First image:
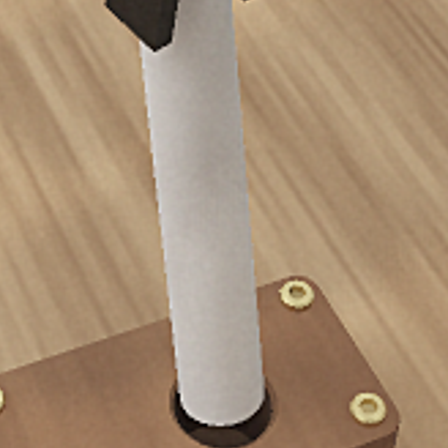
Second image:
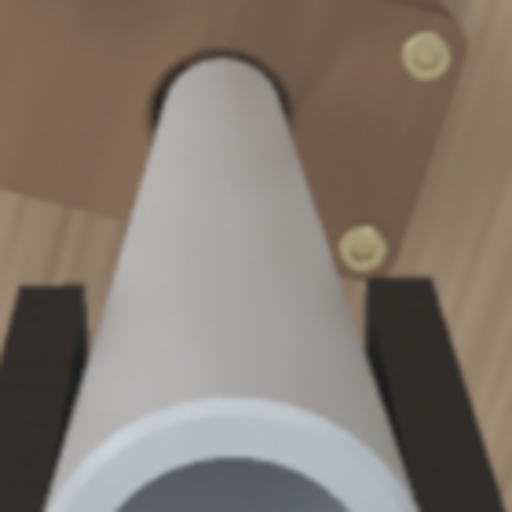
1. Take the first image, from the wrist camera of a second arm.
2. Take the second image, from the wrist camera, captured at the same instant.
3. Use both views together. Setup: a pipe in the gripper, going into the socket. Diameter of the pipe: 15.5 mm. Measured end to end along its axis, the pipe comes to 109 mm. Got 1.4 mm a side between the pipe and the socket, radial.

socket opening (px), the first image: [223, 402]
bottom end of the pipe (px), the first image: [222, 393]
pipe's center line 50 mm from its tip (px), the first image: [201, 179]
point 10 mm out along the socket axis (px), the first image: [226, 368]
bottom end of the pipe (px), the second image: [222, 117]
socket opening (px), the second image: [219, 119]
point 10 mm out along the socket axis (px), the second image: [219, 147]
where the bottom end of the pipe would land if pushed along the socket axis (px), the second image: [222, 113]
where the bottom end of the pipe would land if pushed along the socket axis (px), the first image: [221, 398]
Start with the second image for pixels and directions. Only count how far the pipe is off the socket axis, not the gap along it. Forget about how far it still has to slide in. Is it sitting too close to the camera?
Yes
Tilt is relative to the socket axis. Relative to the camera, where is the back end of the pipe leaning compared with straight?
Toward the camera
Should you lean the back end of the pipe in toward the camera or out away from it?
away
